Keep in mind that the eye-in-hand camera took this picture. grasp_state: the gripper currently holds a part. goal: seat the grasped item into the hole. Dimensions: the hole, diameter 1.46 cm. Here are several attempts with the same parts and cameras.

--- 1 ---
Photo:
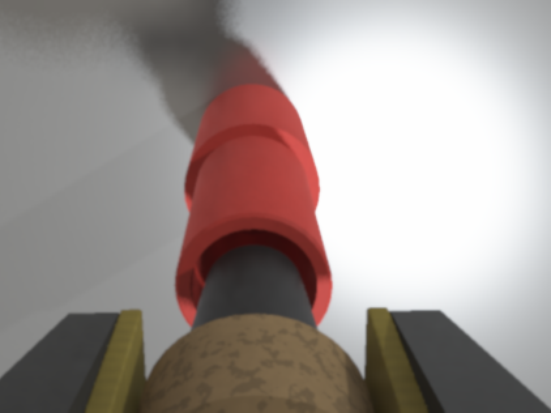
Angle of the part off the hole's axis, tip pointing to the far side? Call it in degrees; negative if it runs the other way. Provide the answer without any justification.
0.0
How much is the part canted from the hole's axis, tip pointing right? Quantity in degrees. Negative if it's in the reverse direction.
0.0
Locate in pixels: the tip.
x=253, y=289
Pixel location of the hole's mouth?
x=253, y=288

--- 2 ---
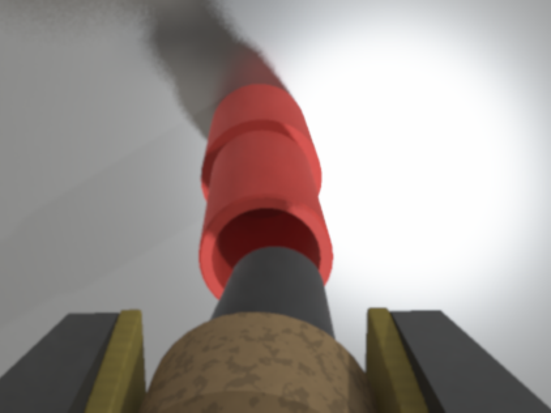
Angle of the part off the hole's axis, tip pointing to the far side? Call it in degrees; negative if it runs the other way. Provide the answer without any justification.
1.2
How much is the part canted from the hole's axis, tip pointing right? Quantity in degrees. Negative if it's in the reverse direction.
5.9
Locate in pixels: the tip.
x=276, y=292
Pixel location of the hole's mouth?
x=266, y=258

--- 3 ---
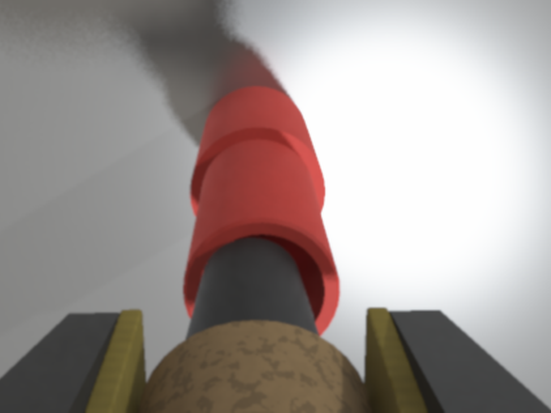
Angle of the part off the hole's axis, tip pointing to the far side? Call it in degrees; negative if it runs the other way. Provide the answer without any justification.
-3.3
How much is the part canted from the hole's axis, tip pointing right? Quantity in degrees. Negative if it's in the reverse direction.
-0.7
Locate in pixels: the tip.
x=250, y=281
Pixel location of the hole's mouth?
x=261, y=292

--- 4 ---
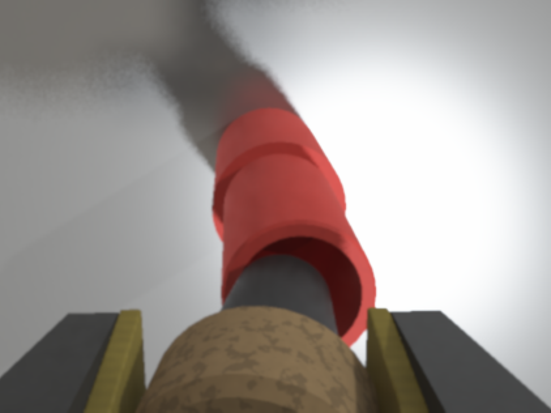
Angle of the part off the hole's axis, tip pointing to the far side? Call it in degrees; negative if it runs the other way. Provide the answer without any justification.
2.3
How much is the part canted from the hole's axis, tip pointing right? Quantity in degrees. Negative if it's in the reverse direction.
8.6
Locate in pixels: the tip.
x=281, y=300
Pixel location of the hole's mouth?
x=299, y=296

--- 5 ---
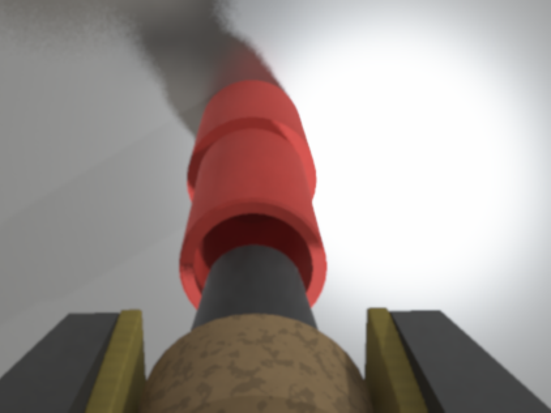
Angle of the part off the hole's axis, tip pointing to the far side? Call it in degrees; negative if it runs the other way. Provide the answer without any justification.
0.0
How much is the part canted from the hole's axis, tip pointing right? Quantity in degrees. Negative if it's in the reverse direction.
0.1
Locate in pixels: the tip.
x=253, y=289
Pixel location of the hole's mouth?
x=253, y=269
